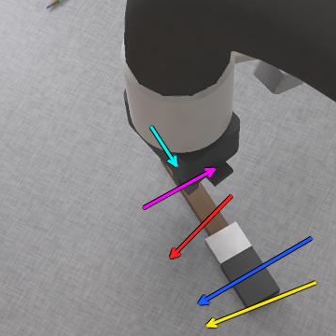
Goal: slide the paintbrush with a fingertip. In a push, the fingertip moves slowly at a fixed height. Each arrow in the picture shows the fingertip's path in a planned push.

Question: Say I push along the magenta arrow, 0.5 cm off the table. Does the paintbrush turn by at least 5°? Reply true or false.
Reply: true
